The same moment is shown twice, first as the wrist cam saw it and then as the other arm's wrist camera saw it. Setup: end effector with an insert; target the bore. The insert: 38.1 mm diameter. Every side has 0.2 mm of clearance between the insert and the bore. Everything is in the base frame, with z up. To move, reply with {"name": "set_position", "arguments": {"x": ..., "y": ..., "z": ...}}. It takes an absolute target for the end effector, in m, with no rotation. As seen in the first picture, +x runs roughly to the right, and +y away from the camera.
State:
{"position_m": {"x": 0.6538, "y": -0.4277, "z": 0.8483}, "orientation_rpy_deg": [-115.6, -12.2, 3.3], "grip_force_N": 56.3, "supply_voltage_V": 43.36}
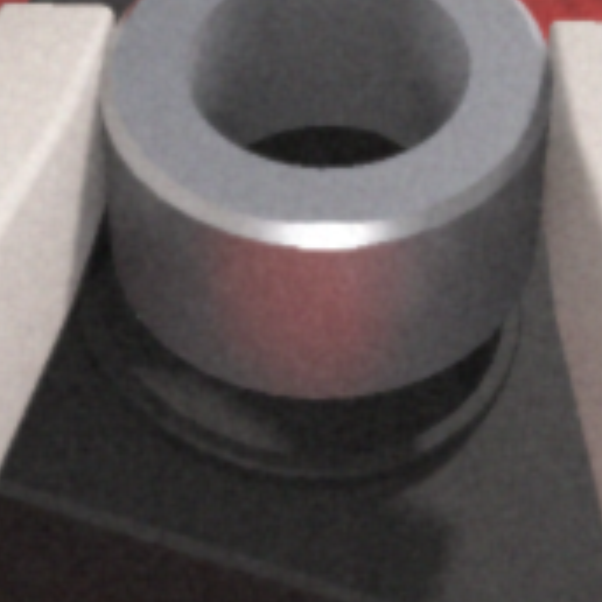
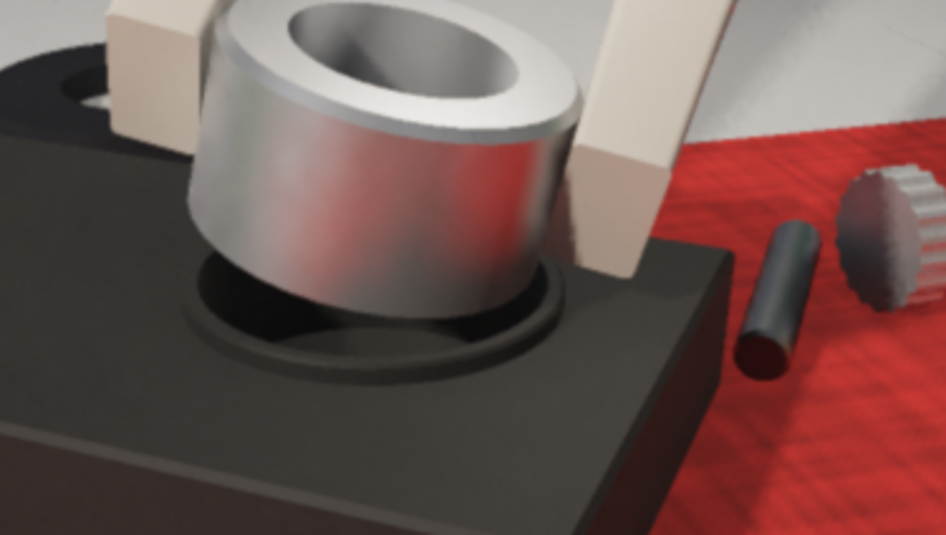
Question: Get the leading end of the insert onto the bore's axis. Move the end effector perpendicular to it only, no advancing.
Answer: {"name": "set_position", "arguments": {"x": 0.6530, "y": -0.4284, "z": 0.8483}}
